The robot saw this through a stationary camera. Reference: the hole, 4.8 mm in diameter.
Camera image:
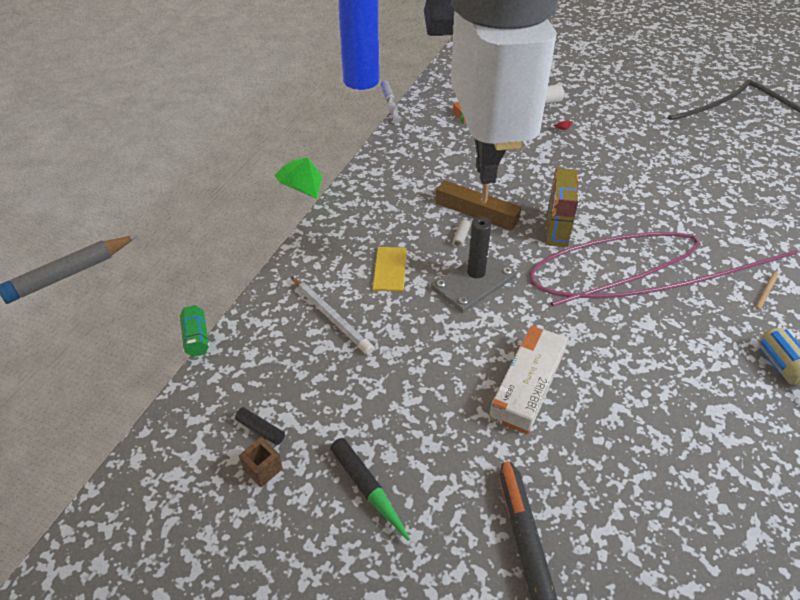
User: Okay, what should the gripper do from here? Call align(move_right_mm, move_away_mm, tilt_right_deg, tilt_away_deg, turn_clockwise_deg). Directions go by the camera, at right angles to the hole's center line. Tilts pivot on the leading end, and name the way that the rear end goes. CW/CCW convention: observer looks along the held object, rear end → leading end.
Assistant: align(0.0, 0.0, 0, 0, 0)
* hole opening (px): (481, 222)
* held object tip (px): (483, 202)
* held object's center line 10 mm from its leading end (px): (485, 191)
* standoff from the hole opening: 19.4 mm
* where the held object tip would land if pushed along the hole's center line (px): (481, 222)
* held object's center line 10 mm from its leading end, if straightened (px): (485, 191)
